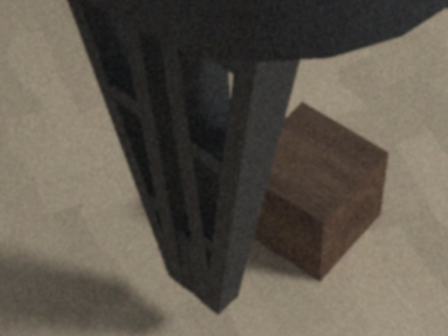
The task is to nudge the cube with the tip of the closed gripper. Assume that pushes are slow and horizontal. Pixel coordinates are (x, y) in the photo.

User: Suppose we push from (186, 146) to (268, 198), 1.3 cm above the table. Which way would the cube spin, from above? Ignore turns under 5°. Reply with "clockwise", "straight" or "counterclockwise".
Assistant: counterclockwise
